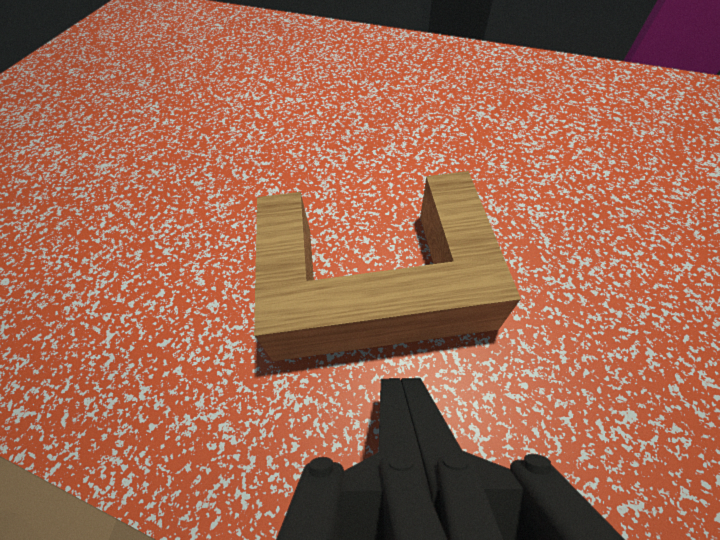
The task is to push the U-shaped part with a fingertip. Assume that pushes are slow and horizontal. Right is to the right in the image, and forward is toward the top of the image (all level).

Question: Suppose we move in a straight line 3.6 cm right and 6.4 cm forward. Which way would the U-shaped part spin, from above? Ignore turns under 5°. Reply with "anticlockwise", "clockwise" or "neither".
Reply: anticlockwise

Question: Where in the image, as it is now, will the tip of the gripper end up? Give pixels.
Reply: (473, 256)

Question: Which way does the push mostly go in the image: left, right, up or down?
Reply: up

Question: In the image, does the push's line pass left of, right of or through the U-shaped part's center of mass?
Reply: Right of it

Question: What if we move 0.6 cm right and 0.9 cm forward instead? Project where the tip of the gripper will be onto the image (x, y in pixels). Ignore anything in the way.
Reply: (416, 382)

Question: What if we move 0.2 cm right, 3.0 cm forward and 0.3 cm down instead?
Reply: (401, 333)

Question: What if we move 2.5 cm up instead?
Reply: (406, 392)
